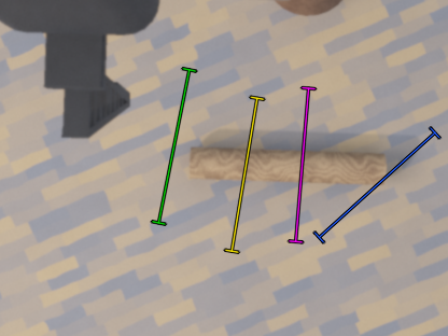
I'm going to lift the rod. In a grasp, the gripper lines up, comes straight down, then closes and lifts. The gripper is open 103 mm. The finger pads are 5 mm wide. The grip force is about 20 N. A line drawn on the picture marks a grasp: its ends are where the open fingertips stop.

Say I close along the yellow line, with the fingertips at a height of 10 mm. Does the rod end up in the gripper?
Yes
